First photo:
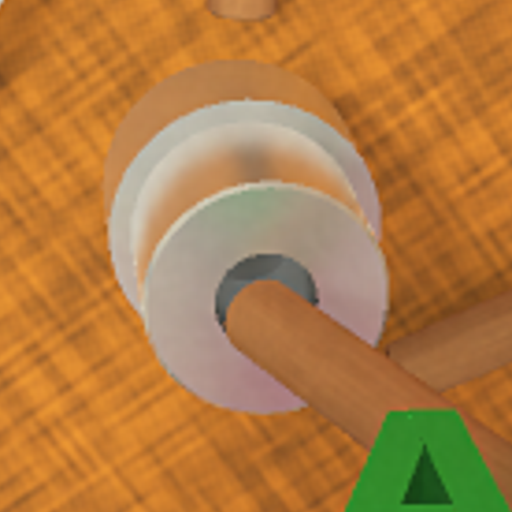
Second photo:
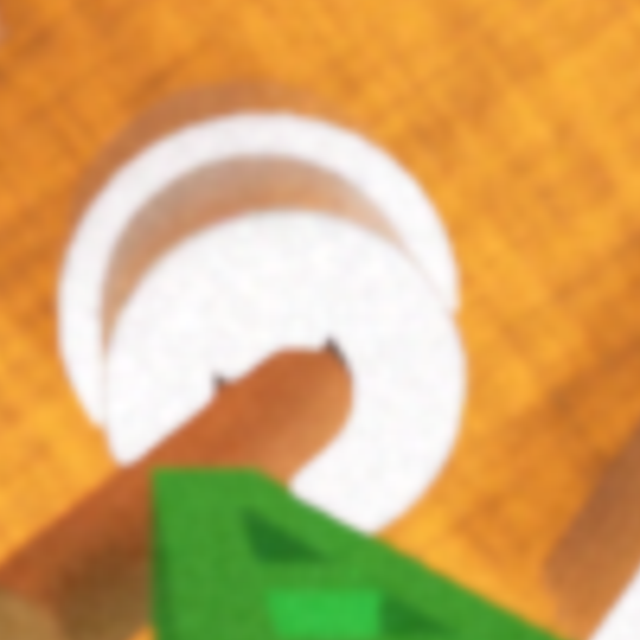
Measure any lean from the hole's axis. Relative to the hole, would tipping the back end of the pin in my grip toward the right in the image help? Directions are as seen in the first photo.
No
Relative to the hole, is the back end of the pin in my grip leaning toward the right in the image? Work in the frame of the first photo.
Yes
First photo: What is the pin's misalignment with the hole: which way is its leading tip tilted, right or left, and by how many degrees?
Left, 21 degrees
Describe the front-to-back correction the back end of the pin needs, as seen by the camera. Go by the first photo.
Leaning toward the camera
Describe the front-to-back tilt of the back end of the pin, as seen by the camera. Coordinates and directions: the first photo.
Leaning away from the camera
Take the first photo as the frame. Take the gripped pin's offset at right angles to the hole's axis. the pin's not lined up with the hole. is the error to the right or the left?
to the left
